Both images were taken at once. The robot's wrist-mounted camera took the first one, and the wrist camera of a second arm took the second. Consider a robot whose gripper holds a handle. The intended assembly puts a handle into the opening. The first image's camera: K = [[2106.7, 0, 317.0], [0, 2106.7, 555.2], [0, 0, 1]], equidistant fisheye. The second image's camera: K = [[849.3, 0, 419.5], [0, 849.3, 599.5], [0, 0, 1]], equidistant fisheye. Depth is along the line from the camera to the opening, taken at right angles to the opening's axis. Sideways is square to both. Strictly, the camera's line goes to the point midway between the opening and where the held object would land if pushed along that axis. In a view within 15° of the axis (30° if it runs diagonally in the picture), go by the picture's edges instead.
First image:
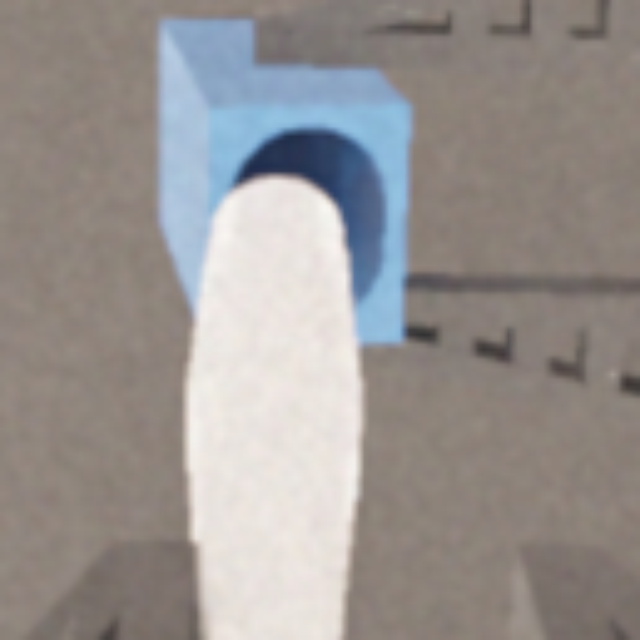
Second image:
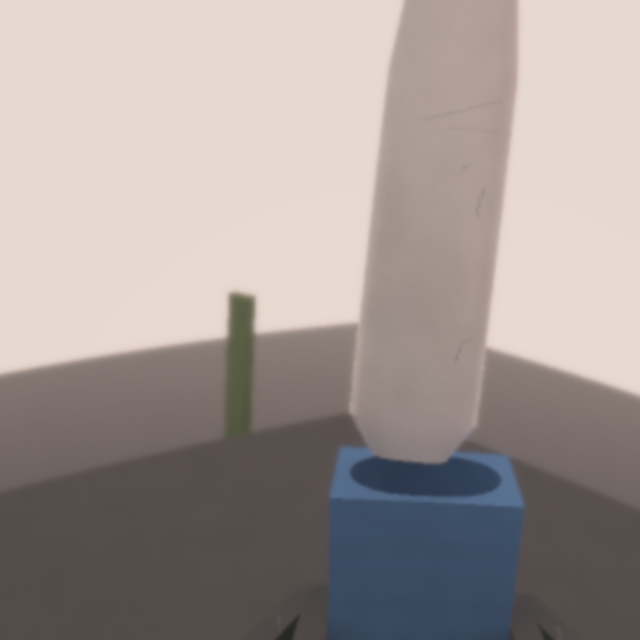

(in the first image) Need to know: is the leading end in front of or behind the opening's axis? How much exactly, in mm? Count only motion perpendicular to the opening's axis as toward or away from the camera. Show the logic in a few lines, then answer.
The first image: leading end at x=276, y=255, opening at x=307, y=227
The second image: leading end at x=408, y=455, opening at x=425, y=474
Let g be the gap along the axis, d the offset away from the first image's camera, and s the offset to the right in the first image
s ≈ -3.0 mm
In the first image it looks 0.6 mm out along the axis: 0.32 g + 0.95 d + 0.03 s = 0.6
In the second image it looks 1.8 mm out along the axis: 0.94 g - 0.19 d - 0.3 s = 1.8
Solving: g = 1.0 mm, d = 0.4 mm
Final answer: behind, 0.4 mm
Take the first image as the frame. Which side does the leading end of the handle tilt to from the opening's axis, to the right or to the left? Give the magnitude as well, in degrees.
right, 6°
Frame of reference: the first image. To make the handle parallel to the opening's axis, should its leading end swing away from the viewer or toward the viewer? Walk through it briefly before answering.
Leading end at x=276, y=255
50 mm back along its center line: x=272, y=483
If it were straight, that would be at x=422, y=533
The difference has a component of 111.1 px toward the viewer
At about 17.68 px/mm, that's 111.1 / 17.68 = 6.3 mm
Its back end leans asin(6.3 / 50) = 7° that way, so its leading end points away from the viewer
Final answer: toward
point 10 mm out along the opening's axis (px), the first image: x=331, y=267
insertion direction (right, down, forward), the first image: [-0.17, -0.42, 0.89]
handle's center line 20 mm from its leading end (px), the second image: x=430, y=263
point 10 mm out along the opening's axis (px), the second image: x=431, y=379
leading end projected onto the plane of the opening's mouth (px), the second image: x=408, y=465
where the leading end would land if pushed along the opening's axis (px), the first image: x=274, y=251
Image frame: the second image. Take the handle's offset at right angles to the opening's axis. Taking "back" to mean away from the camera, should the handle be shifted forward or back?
forward
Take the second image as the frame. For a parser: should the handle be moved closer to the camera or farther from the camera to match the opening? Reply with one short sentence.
It should be moved closer to the camera.
